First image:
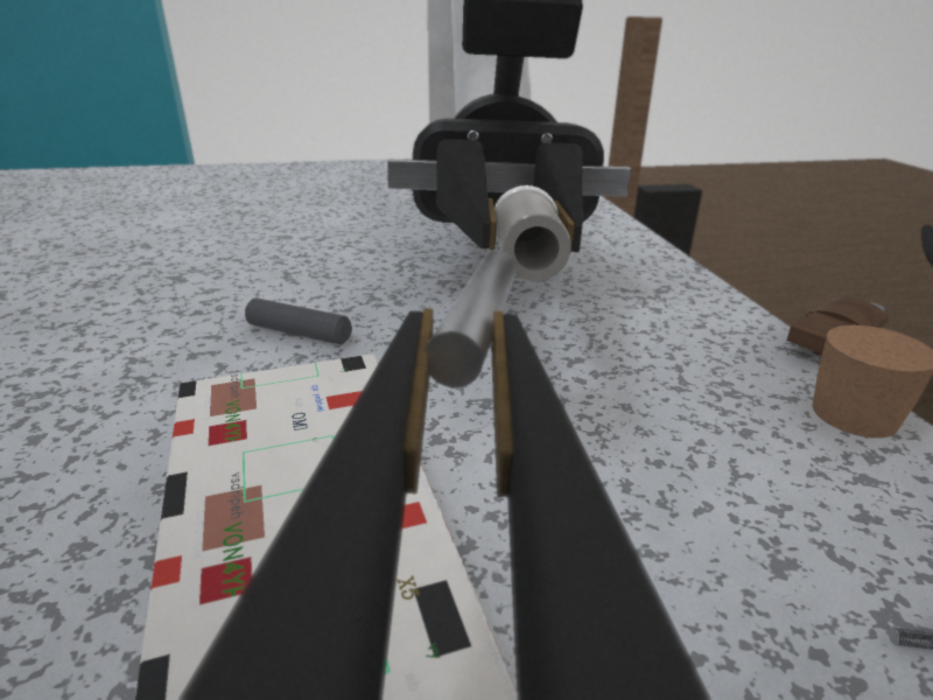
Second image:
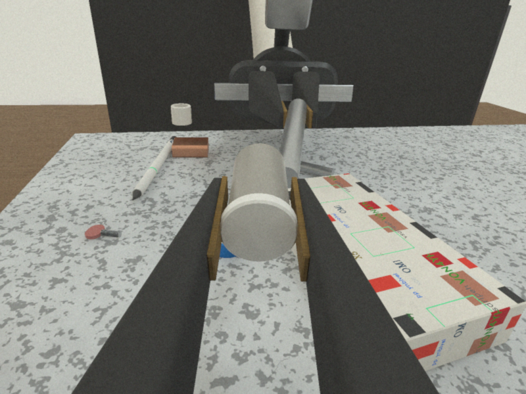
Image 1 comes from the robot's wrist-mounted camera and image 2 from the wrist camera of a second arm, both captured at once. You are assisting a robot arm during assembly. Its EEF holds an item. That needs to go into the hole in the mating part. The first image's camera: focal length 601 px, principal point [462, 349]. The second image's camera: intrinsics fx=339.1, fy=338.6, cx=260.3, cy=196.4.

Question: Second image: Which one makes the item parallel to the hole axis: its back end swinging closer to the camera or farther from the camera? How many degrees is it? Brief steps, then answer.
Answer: Tip at [285, 178]
50 mm back along its center line: [295, 122]
If it were straight, that would be at [279, 127]
The difference has a component of 4.6 px closer to the camera
At about 1.92 px/mm, that's 4.6 / 1.92 = 2.4 mm
Its back end leans asin(2.4 / 50) = 3° that way, so its tip points farther from the camera
Final answer: Farther, 3 degrees

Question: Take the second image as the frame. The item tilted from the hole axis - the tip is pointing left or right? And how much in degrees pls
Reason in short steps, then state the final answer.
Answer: Tip at [285, 178]
50 mm back along its center line: [295, 122]
If it were straight, that would be at [279, 127]
The difference has a component of 15.6 px right
At about 2.03 px/mm, that's 15.6 / 2.03 = 7.7 mm
Its back end leans asin(7.7 / 50) = 9° that way, so its tip points left
Final answer: Left, 9 degrees

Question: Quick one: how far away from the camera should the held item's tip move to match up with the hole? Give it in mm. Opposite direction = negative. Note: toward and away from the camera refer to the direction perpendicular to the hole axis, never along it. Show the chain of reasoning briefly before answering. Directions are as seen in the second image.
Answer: The second image: tip at [285, 178], hole at [259, 166]
The first image: tip at [498, 268], hole at [536, 248]
Let g be the gap along the axis, d the offset away from the second image's camera, and s the offset to the right in the second image
s ≈ 9.4 mm
In the second image it looks -4.4 mm out along the axis: 0.47 g - 0.88 d + 0.07 s = -4.4
In the first image it looks 0.8 mm out along the axis: 0.27 g + 0.83 d - 0.49 s = 0.8
Solving: g = 0.9 mm, d = 6.2 mm
Final answer: -6.2

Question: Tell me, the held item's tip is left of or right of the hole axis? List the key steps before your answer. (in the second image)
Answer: Tip at [285, 178], hole at [259, 166]
Gap along the axis ≈ 0.9 mm
Pushed straight in, it lands at [286, 179]
Its miss has a component of 25.5 px right
Scale that way ≈ 2.73 px/mm
Offset = 25.5 / 2.73 = 9.3 mm
Final answer: Right
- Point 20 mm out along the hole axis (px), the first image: [545, 270]
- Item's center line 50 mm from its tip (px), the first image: [470, 324]
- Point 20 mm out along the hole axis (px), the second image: [259, 143]
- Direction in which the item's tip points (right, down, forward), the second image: [-0.15, 0.59, -0.79]
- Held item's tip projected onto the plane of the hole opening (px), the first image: [498, 267]

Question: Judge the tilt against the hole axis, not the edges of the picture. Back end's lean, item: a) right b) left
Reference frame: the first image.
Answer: b

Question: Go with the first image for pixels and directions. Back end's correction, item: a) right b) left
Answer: a
